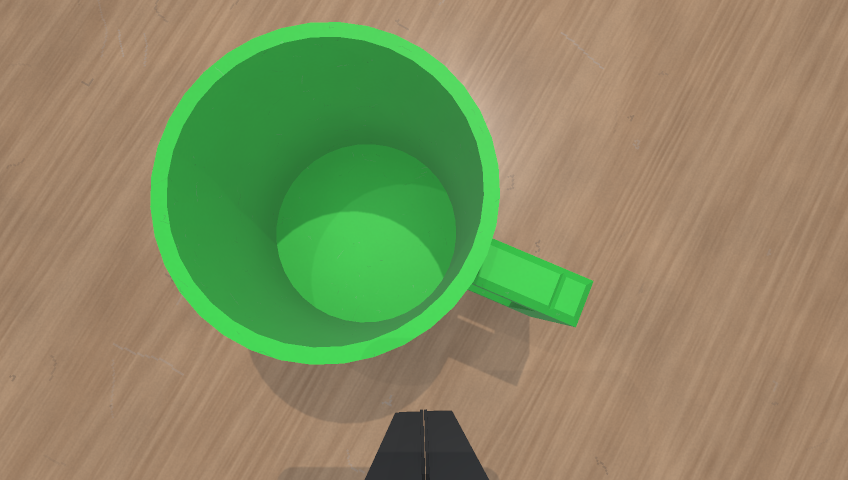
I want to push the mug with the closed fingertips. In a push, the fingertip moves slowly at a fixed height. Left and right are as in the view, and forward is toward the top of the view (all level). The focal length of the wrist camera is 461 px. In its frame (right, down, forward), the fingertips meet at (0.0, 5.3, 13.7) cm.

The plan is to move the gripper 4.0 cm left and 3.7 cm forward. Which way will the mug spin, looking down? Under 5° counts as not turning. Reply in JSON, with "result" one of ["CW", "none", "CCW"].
{"result": "CW"}
